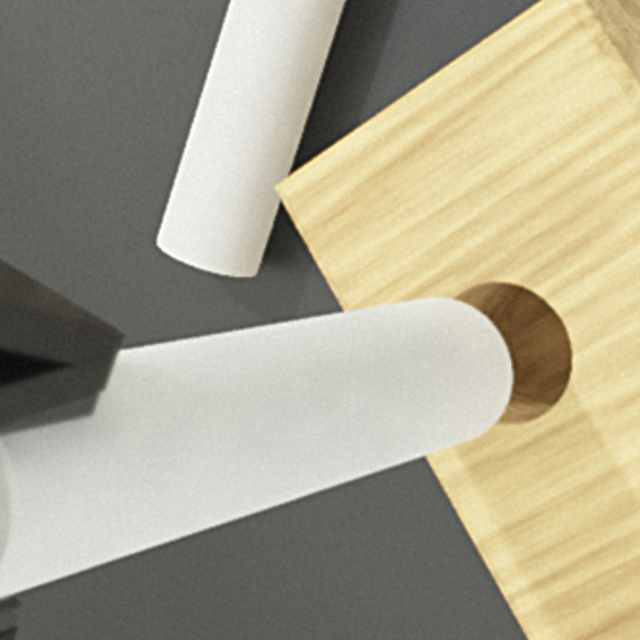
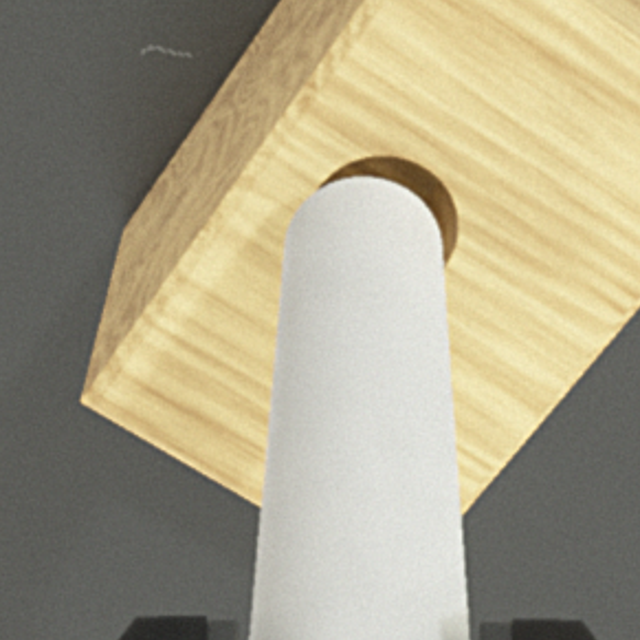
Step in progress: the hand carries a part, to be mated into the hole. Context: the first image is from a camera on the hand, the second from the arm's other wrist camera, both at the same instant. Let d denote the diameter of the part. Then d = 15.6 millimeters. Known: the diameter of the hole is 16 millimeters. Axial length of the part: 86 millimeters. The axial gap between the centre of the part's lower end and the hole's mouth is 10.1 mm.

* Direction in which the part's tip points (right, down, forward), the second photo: [-0.02, -0.54, 0.84]
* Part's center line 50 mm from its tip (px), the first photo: (196, 431)

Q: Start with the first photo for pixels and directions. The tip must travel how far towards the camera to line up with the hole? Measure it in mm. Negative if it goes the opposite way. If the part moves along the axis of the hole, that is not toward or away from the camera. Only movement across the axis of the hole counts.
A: +2.8

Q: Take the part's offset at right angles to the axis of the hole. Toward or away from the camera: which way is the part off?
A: Away from the camera
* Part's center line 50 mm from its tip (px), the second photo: (360, 522)
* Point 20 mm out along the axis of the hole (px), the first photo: (425, 372)
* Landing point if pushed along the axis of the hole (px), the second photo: (363, 209)
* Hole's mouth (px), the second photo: (382, 227)

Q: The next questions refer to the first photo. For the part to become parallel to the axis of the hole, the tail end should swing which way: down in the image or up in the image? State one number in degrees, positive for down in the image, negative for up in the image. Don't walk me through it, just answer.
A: 0
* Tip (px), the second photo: (363, 251)
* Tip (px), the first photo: (441, 370)
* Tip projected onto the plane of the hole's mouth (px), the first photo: (479, 360)
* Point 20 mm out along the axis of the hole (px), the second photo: (383, 314)
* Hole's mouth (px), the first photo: (501, 353)
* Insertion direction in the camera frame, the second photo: [-0.02, -0.54, 0.84]

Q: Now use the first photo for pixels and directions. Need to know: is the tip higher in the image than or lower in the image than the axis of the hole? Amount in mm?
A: Lower, 0.2 mm

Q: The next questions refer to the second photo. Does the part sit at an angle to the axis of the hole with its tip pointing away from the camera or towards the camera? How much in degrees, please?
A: 0°

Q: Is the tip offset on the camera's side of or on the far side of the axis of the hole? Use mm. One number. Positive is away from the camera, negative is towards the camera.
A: -2.0

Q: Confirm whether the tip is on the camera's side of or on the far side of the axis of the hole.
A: Camera's side

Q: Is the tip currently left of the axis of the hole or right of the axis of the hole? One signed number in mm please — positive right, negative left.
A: -2.0
